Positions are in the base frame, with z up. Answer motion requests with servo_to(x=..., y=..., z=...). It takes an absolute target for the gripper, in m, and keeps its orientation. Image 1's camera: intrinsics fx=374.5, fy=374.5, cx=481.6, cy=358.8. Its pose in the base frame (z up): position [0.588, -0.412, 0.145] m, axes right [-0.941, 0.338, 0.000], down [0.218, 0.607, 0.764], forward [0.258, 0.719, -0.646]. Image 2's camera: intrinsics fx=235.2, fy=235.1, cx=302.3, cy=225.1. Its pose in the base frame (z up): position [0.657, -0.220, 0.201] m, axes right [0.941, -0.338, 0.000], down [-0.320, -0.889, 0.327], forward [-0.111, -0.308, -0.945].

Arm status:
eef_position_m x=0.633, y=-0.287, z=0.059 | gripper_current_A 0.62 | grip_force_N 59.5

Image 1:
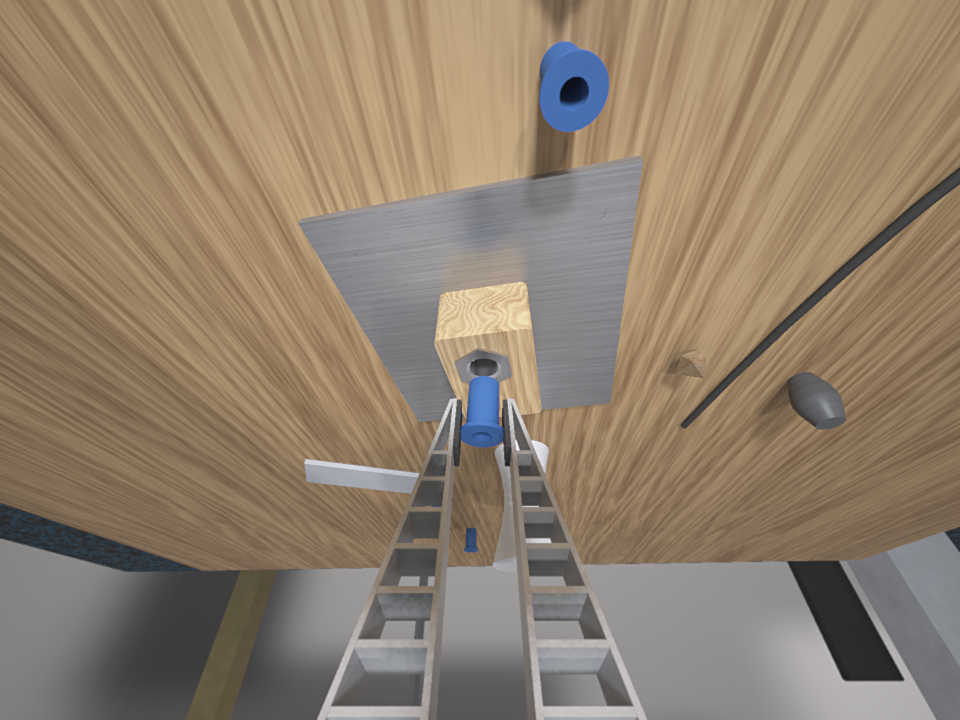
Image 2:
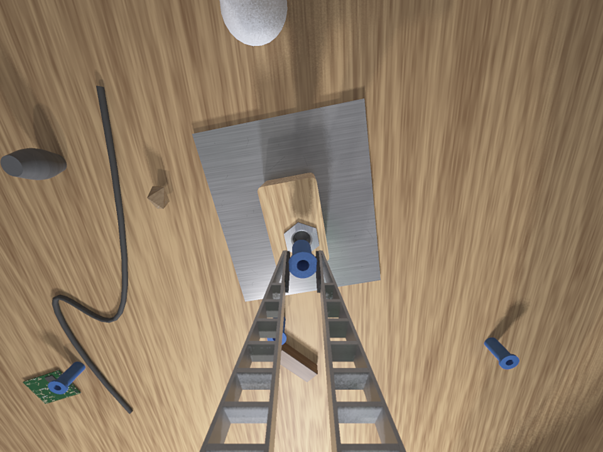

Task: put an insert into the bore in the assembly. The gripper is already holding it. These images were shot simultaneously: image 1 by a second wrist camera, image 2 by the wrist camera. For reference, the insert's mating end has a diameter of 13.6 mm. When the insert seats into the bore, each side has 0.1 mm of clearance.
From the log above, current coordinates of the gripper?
x=0.633, y=-0.287, z=0.059

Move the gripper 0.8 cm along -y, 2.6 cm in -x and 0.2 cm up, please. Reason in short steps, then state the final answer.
Now at x=0.633, y=-0.287, z=0.059
Move by x=-0.026, y=-0.008, z=0.002
x: 0.633 - 0.026 = 0.607
y: -0.287 - 0.008 = -0.295
z: 0.059 + 0.002 = 0.061
Answer: servo_to(x=0.607, y=-0.295, z=0.061)

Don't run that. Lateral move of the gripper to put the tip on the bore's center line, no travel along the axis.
servo_to(x=0.634, y=-0.285, z=0.059)

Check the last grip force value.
59.5 N
